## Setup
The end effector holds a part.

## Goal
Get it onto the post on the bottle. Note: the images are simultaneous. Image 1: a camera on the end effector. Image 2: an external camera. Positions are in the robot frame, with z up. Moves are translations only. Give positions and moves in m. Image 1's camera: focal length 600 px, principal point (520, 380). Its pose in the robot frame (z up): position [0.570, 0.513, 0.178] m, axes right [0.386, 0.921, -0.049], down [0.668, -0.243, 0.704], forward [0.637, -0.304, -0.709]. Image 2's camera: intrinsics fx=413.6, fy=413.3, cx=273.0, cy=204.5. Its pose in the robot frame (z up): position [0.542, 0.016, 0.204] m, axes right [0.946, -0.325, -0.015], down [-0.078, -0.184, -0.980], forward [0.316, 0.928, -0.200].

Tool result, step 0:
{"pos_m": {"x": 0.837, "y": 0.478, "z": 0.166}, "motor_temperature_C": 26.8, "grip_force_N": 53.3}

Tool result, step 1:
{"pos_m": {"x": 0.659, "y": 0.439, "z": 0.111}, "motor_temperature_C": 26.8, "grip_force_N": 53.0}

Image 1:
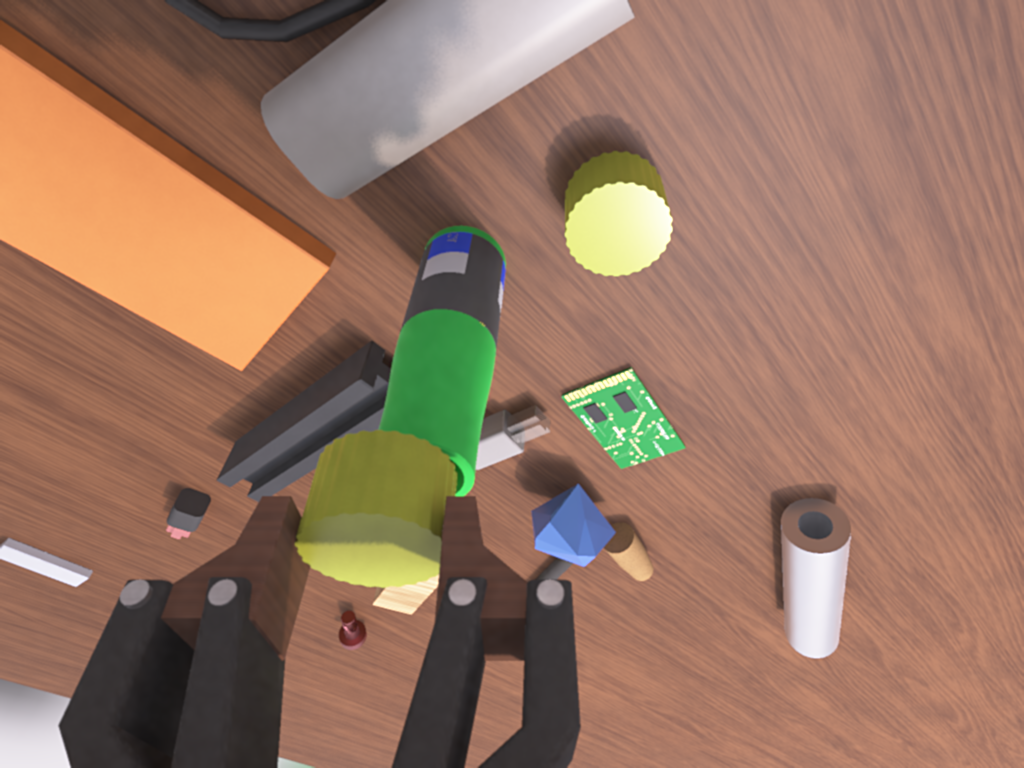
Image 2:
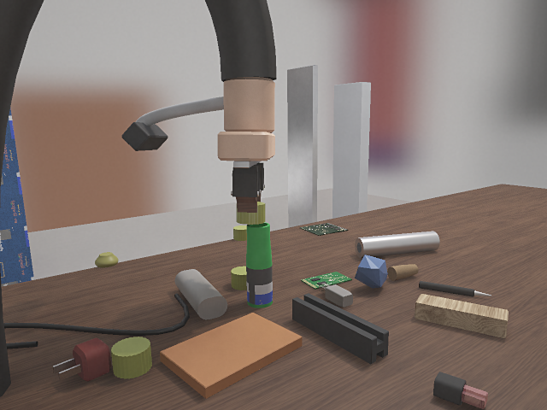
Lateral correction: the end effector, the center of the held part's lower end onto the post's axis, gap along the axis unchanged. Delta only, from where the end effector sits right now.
{"x": 0.009, "y": 0.003, "z": 0.000}
